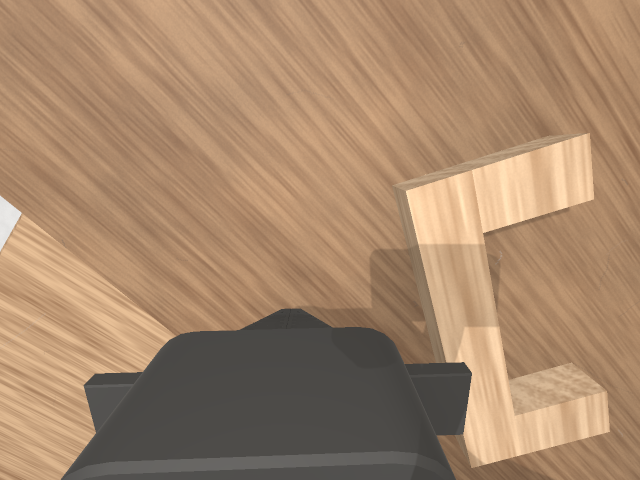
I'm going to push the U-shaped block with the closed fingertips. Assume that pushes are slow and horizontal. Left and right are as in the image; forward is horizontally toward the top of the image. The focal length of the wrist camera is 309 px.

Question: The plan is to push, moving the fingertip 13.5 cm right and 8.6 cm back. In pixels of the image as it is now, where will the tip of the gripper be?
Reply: (543, 461)

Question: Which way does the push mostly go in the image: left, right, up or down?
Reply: right

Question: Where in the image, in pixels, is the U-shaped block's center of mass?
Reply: (488, 320)

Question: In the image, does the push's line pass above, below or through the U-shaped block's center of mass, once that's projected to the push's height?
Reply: Below it

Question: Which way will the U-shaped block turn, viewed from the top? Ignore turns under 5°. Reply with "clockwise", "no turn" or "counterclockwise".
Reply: counterclockwise
